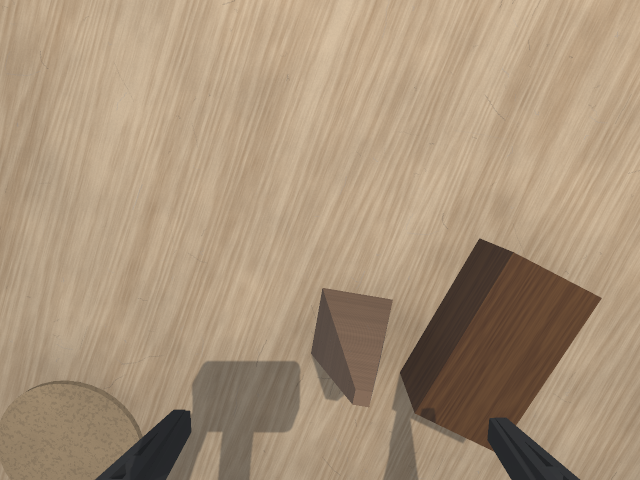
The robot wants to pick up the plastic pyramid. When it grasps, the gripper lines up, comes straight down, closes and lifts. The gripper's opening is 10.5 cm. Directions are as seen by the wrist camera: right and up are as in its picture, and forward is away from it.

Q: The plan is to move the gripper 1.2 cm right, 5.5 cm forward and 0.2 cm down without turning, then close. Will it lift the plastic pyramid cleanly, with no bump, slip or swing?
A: Yes.

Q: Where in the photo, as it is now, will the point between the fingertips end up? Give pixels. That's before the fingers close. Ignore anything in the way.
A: (356, 374)

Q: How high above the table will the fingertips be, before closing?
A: 5.1 cm

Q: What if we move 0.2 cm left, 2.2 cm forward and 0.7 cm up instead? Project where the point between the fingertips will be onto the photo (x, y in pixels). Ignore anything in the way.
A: (331, 382)

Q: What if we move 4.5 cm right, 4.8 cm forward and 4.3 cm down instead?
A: (426, 463)
